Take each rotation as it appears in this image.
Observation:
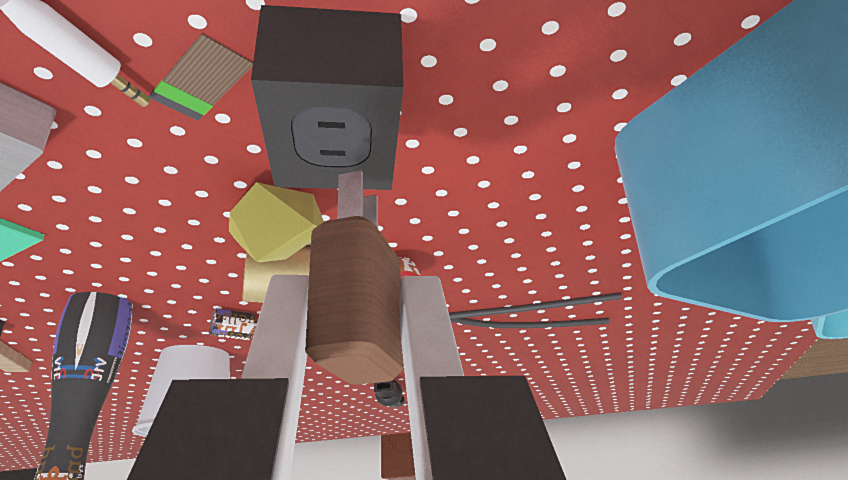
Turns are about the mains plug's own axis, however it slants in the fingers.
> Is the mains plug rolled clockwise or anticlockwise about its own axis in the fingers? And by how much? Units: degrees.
Anticlockwise, 20 degrees
